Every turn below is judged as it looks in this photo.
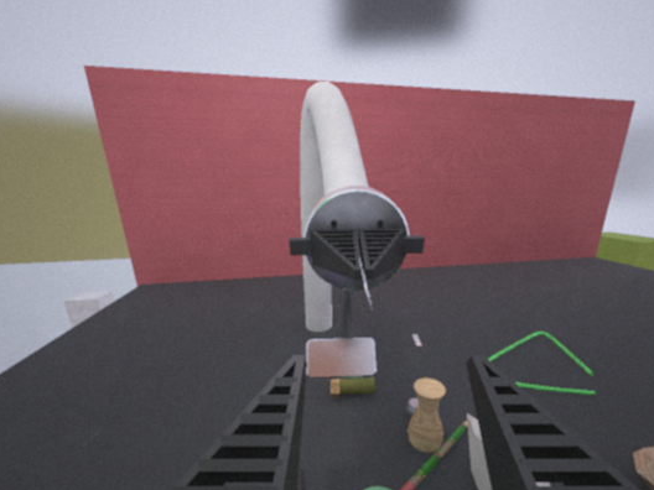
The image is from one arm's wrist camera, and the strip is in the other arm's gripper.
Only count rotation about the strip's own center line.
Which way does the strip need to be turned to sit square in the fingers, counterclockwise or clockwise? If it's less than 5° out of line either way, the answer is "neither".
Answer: clockwise
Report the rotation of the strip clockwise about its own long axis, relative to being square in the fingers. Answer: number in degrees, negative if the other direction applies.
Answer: -17
